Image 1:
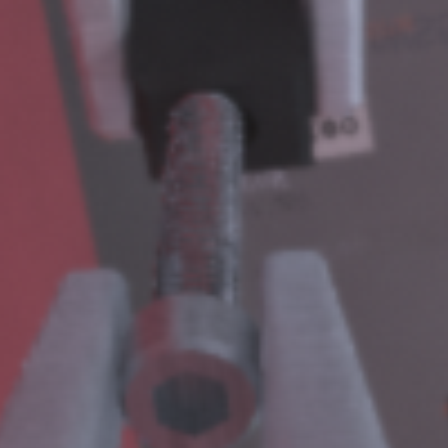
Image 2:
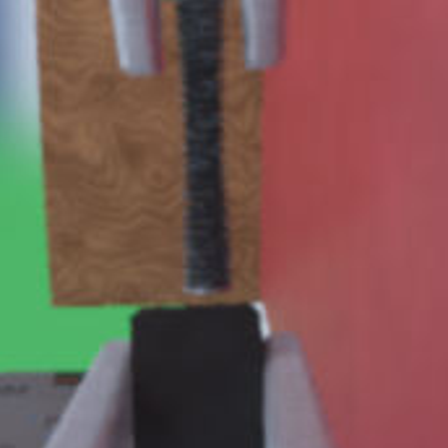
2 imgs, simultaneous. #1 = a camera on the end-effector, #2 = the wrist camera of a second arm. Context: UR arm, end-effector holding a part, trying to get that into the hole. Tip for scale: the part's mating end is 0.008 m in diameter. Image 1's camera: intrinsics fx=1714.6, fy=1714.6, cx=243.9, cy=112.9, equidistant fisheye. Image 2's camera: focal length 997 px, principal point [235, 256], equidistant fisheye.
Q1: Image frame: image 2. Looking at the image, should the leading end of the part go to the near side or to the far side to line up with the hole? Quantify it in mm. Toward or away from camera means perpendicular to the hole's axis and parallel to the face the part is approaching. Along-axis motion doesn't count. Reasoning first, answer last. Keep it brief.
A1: Image 2: leading end at [209, 290], hole at [204, 310]
Image 1: leading end at [205, 122], hole at [217, 130]
Let g be the gap along the axis, d the offset away from image 2's camera, and s the offset to the right in image 2
s ≈ 0.8 mm
In image 2 it looks 3.1 mm out along the axis: 0.99 g - 0.14 d = 3.1
In image 1 it looks -0.9 mm out along the axis: 0.71 g + 0.7 d + 0.09 s = -0.9
Solving: g = 2.6 mm, d = -4.0 mm
Answer: Far side, 4.0 mm
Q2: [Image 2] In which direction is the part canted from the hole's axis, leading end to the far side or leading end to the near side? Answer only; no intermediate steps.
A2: Far side
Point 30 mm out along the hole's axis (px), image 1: [228, 343]
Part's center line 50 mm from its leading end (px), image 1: [191, 392]
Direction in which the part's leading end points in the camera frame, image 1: [0.00, -0.45, 0.90]
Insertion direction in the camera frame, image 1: [-0.05, -0.70, 0.71]
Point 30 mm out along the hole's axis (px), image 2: [198, 126]
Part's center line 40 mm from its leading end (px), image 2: [200, 23]
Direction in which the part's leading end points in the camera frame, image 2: [0.03, 0.99, 0.12]
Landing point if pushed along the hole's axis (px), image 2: [209, 306]
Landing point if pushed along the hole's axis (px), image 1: [204, 106]
